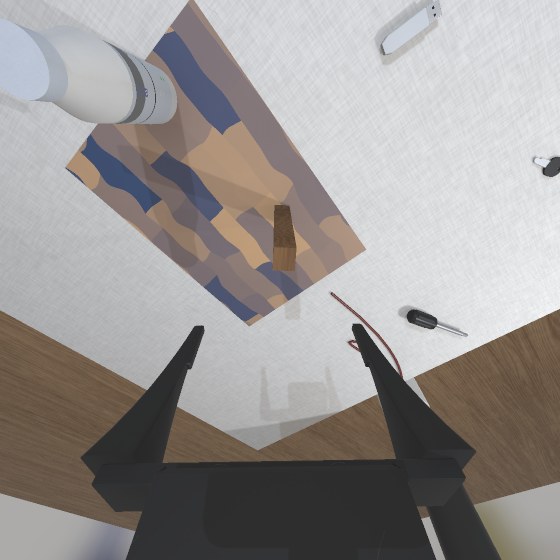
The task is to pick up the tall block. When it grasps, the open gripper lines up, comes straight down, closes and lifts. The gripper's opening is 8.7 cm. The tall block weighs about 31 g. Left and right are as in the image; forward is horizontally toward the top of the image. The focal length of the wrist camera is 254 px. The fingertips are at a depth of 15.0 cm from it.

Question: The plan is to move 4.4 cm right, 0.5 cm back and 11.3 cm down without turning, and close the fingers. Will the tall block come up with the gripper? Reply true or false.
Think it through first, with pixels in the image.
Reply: Open fingertips: (278, 253) and (366, 252)
Their height above the table: 9.0 cm
Way in: a finger hits the tall block at (277, 270).
Answer: false

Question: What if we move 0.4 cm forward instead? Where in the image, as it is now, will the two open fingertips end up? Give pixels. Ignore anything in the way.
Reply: (203, 321) and (353, 320)

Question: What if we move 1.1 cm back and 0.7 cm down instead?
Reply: (209, 333) and (346, 332)

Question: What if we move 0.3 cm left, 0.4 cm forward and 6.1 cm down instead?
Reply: (218, 270) and (328, 269)

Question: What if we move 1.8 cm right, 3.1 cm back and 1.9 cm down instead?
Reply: (243, 342) and (364, 340)
